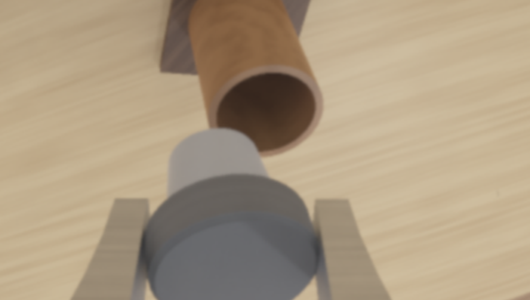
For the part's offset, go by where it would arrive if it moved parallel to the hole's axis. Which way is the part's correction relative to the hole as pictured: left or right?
Right
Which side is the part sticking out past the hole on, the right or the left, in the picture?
left
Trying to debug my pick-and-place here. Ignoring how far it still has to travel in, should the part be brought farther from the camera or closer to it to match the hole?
Farther
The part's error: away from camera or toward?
Toward the camera.
